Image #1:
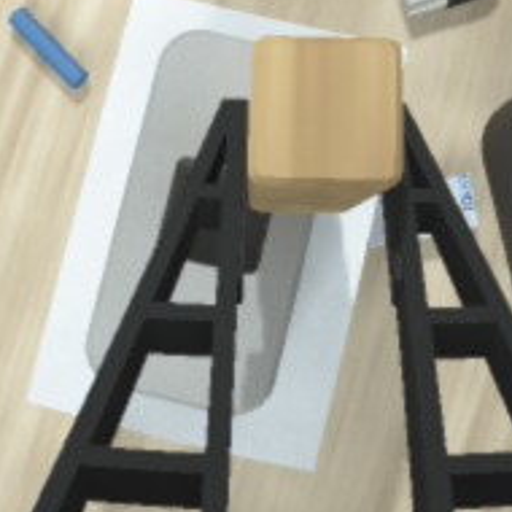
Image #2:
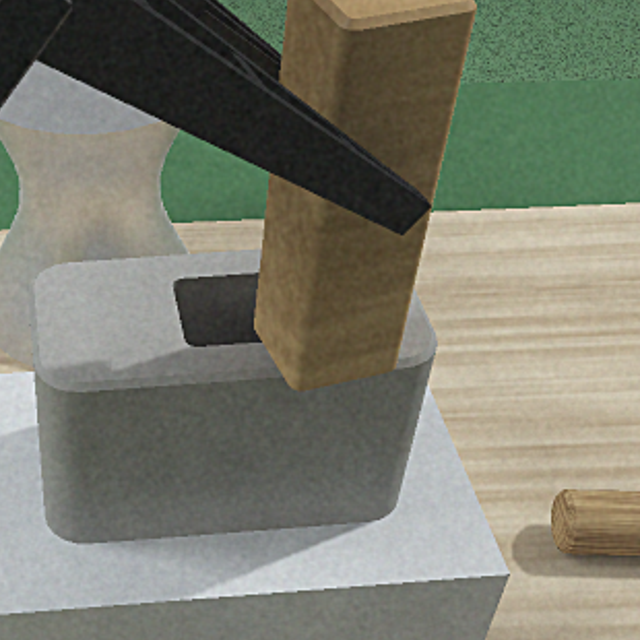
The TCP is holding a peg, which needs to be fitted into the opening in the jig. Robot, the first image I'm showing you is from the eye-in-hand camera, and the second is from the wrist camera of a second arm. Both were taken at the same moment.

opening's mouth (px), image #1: [217, 215]
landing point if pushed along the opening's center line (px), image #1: [301, 161]
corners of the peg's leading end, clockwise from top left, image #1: [257, 115], [348, 117], [346, 207], [254, 205]
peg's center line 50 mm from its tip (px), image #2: [361, 109]
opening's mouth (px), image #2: [232, 308]
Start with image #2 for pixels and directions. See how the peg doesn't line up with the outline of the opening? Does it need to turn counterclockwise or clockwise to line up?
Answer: clockwise
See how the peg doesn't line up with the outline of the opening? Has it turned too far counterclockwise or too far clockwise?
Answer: counterclockwise
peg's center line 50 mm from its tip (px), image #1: [317, 129]
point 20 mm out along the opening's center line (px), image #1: [213, 210]
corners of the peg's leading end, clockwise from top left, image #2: [257, 328], [347, 309], [391, 371], [296, 392]
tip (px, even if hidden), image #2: [322, 349]
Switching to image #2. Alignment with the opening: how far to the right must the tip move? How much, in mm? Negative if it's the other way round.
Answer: -17.9
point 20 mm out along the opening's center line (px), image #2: [239, 223]
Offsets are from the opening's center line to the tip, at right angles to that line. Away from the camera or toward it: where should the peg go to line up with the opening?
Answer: Away from it
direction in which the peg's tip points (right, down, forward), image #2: [0.04, 0.71, 0.70]
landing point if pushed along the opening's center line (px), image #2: [322, 350]
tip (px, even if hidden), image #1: [301, 161]
